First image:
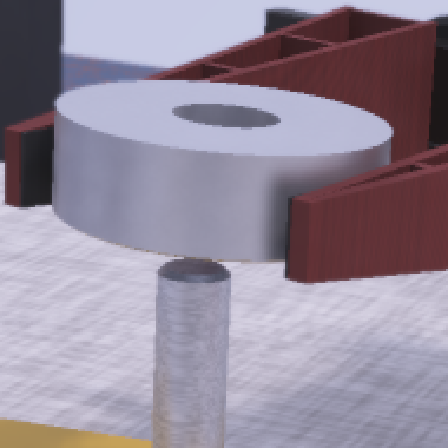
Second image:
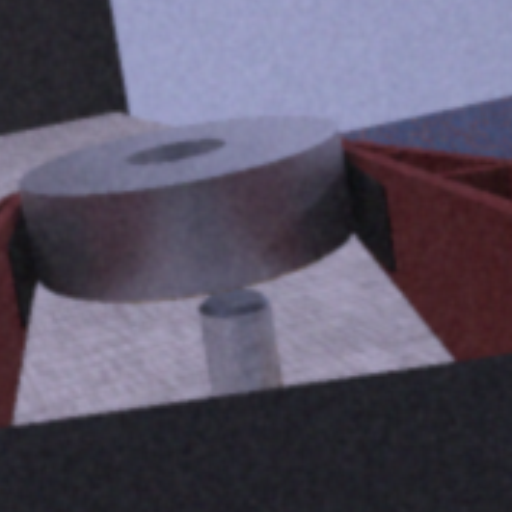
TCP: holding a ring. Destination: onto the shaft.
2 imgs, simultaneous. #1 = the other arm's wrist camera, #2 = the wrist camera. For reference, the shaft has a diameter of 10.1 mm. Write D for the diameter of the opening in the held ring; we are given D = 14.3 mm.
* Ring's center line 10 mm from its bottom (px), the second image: (179, 179)
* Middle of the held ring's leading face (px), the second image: (192, 248)
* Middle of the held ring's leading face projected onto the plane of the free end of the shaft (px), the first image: (218, 273)
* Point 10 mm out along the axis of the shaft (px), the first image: (197, 196)
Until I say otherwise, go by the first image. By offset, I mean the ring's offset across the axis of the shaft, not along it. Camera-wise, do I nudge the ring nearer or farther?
farther
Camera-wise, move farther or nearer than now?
Farther
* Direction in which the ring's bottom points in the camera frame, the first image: [-0.12, 0.94, 0.32]
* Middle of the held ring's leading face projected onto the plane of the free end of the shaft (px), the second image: (201, 302)
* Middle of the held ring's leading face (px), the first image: (220, 216)
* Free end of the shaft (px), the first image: (194, 266)
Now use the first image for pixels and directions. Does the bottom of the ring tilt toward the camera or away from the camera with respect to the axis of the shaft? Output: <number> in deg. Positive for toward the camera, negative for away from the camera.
-1
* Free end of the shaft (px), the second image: (233, 298)
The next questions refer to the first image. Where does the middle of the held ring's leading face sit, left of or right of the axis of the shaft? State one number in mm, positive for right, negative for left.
3.2
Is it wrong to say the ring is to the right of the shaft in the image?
No
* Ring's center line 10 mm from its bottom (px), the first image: (224, 144)
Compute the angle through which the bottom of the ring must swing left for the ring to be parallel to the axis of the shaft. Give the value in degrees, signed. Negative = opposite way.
-1
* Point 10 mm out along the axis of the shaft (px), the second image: (222, 230)
